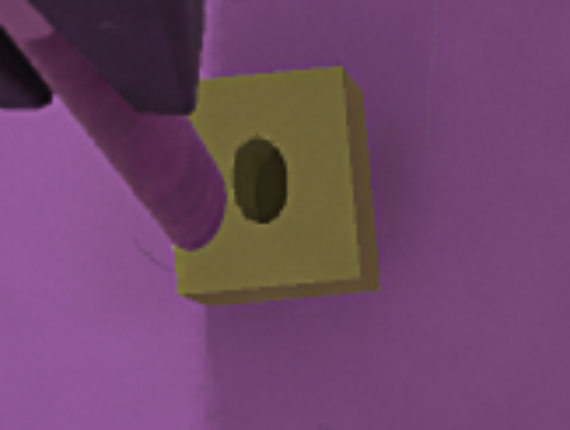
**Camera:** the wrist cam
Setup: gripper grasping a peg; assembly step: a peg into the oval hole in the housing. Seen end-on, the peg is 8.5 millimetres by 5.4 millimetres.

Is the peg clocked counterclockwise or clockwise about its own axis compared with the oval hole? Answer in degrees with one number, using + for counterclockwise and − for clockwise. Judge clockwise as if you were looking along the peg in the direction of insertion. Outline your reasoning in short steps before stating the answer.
Across its tip, its midline runs from (161, 201) to (226, 204)
Matched to the oval hole, that would run from (161, 204) to (226, 200)
So it's rolled about 7° clockwise
Answer: -7
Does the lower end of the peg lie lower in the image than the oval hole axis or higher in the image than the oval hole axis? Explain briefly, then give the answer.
Tip at (193, 202), oval hole at (259, 180)
Gap along the axis ≈ 27.0 mm
Pushed straight in, it lands at (276, 249)
Its miss has a component of 69.5 px down in the image
Scale that way ≈ 9.83 px/mm
Offset = 69.5 / 9.83 = 7.1 mm
Answer: Lower
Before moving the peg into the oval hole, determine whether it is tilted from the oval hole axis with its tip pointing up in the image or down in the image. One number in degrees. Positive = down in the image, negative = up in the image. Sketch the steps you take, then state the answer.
Tip at (193, 202)
20 mm back along its center line: (128, 107)
If it were straight, that would be at (106, 152)
The difference has a component of 46.5 px up in the image
At about 13.93 px/mm, that's 46.5 / 13.93 = 3.3 mm
Its back end leans asin(3.3 / 20) = 9° that way, so its tip points down in the image
Answer: 9
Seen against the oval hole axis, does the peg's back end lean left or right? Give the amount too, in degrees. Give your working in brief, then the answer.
Tip at (193, 202)
20 mm back along its center line: (128, 107)
If it were straight, that would be at (106, 152)
The difference has a component of 19.9 px right
At about 14.05 px/mm, that's 19.9 / 14.05 = 1.4 mm
Its back end leans asin(1.4 / 20) = 4° that way, so its tip points left
Answer: Right, 4 degrees
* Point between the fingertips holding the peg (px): (99, 68)
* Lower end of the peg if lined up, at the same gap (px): (173, 118)
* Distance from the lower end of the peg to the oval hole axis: 7.3 mm
